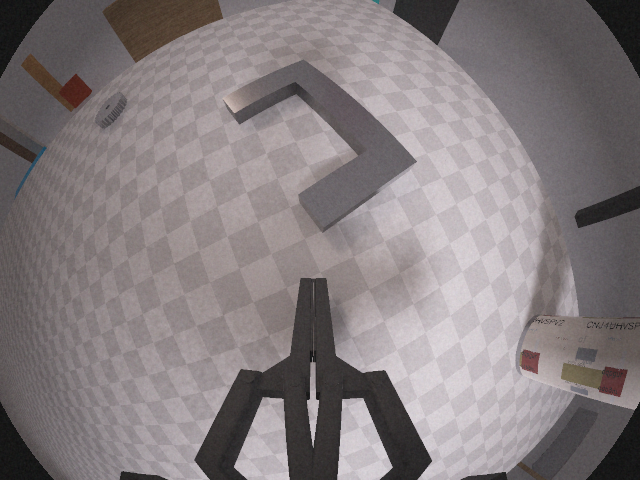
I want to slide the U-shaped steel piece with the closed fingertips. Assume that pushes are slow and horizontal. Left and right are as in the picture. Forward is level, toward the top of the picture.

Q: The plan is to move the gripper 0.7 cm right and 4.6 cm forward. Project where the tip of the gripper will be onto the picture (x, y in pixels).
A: [327, 197]

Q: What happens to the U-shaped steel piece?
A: It slides along with almost no turn.

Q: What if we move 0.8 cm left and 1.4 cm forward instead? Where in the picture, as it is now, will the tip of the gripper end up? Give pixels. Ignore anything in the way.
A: [298, 257]

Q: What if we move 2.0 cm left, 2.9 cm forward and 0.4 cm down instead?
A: [275, 230]

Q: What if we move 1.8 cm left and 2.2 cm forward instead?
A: [278, 241]
